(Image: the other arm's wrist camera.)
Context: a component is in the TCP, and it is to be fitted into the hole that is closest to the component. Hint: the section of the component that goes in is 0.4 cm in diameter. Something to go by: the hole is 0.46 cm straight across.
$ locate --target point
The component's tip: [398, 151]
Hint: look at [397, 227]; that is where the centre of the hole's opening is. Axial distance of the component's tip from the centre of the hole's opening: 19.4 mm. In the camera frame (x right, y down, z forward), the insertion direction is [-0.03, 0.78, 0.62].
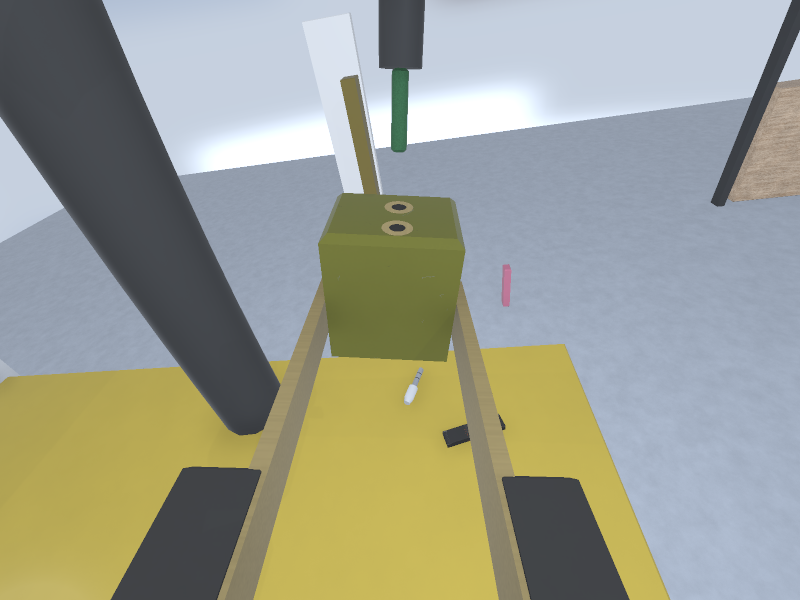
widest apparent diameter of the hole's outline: 16 px
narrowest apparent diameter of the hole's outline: 8 px
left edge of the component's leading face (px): [393, 151]
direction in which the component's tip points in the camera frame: [-0.02, 0.87, 0.49]
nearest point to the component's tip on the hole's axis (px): [399, 156]
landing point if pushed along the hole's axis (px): [396, 221]
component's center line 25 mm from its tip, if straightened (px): [402, 29]
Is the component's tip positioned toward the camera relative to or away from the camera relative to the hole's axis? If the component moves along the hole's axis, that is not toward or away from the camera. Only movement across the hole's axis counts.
away
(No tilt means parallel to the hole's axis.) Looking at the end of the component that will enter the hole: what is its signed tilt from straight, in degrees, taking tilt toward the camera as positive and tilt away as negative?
9°
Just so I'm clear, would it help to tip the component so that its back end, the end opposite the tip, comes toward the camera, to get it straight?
Yes
